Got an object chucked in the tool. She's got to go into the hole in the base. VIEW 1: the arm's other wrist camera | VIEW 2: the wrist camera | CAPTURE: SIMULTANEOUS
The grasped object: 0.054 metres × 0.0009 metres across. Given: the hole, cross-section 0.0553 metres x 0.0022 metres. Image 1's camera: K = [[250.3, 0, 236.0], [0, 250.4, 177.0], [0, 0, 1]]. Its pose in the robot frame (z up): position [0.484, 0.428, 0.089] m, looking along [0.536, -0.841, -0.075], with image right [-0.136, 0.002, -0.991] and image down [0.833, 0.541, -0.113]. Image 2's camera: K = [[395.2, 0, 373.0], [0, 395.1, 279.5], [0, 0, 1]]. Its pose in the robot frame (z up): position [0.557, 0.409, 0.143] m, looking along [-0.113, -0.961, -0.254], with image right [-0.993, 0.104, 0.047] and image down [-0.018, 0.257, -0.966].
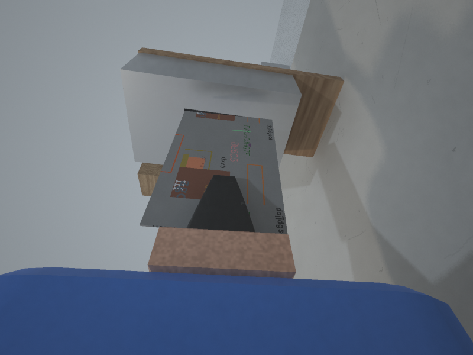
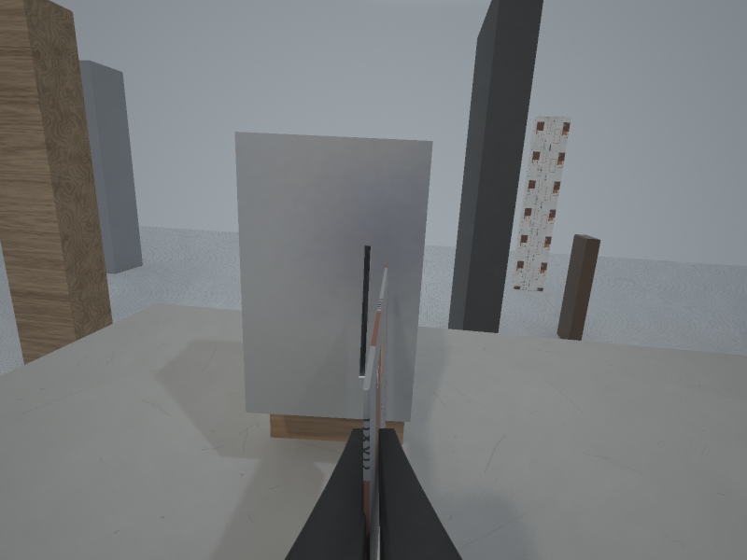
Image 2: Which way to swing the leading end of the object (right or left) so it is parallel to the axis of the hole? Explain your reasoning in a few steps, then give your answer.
Leading end at (386, 337)
50 mm back along its center line: (379, 415)
If it were straight, that would be at (386, 418)
The difference has a component of 7.9 px left
At about 4.18 px/mm, that's 7.9 / 4.18 = 1.9 mm
Its rear end leans asin(1.9 / 50) = 2° that way, so its leading end points right
Answer: Left

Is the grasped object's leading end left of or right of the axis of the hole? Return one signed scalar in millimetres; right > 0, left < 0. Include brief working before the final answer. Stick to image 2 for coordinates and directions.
Leading end at (386, 337), hole at (364, 314)
Gap along the axis ≈ 16.5 mm
Pushed straight in, it lands at (386, 321)
Its miss has a component of 21.8 px right
Scale that way ≈ 2.49 px/mm
Offset = 21.8 / 2.49 = 8.8 mm
Answer: 8.8

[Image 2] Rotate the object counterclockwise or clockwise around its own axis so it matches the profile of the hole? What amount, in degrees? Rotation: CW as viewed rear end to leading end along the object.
Clockwise, 3°

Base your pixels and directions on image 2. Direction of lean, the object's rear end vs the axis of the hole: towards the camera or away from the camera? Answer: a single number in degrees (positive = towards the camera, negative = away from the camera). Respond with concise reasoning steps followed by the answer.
Leading end at (386, 337)
50 mm back along its center line: (379, 415)
If it were straight, that would be at (386, 418)
The difference has a component of 2.7 px towards the camera
At about 3.67 px/mm, that's 2.7 / 3.67 = 0.7 mm
Its rear end leans asin(0.7 / 50) = 1° that way, so its leading end points away from the camera
Answer: 1

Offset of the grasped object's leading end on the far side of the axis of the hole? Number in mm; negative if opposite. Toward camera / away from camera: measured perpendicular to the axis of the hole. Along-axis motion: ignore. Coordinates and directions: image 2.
2.2

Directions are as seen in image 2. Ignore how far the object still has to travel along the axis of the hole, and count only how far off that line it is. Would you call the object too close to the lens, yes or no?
No
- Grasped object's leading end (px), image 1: (228, 115)
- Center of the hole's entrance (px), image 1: (224, 115)
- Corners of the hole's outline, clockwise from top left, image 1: (184, 108), (264, 119), (263, 122), (184, 111)
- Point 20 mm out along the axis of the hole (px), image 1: (223, 130)
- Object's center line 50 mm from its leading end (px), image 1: (222, 167)
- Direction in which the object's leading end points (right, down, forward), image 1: [0.04, -0.67, 0.74]
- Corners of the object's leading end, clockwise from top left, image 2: (385, 267), (388, 267), (386, 400), (384, 400)
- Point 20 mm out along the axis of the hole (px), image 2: (361, 333)
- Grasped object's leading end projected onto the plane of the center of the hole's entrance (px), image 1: (229, 104)
